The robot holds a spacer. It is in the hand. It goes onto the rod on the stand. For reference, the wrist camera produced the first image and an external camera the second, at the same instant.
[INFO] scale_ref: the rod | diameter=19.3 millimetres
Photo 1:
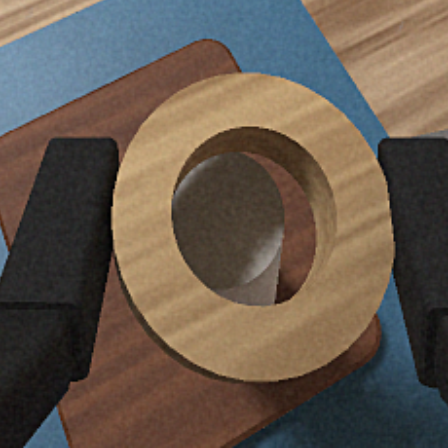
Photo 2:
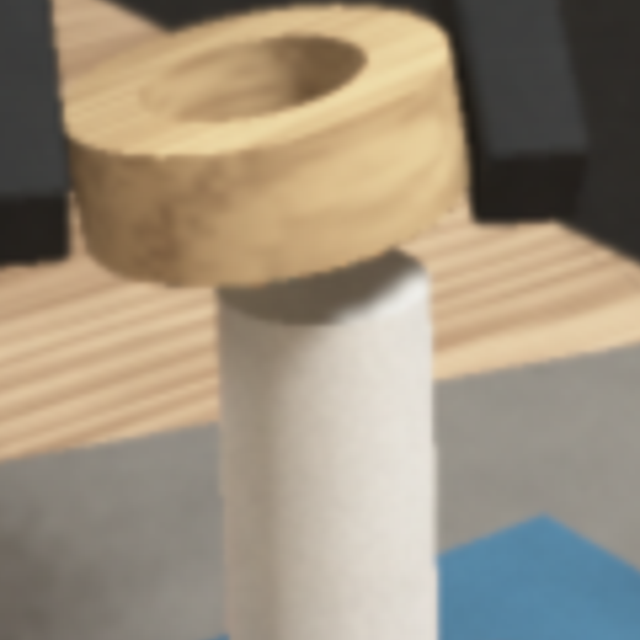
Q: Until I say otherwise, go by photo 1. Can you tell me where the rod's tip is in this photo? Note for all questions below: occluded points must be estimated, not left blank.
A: [218, 215]
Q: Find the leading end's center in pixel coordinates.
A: [241, 229]
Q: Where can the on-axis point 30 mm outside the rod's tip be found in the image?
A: [208, 150]
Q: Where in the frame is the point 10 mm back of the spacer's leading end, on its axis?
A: [251, 214]
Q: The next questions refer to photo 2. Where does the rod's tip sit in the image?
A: [321, 280]
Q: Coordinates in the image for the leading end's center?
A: [276, 206]
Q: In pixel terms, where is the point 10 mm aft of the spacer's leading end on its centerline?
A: [257, 102]
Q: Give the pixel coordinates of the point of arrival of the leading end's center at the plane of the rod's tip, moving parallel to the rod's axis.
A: [279, 268]
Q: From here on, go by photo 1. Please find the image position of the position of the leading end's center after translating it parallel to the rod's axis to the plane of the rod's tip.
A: [242, 239]
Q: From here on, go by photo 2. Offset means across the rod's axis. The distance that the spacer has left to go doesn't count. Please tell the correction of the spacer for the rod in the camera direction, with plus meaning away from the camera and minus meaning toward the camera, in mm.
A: -3 mm
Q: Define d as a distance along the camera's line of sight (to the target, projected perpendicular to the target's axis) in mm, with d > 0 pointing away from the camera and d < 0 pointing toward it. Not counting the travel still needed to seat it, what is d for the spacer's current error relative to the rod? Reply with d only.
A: 3
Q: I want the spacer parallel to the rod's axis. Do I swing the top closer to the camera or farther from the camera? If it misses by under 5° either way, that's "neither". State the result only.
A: neither
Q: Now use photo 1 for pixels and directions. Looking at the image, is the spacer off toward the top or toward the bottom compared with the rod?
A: It's off toward the bottom of the image.
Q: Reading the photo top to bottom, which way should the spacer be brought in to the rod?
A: Toward the top
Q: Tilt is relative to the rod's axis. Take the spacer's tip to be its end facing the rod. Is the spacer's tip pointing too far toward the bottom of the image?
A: No
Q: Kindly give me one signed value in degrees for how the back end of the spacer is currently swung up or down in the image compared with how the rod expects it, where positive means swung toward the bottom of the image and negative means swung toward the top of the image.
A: +2°
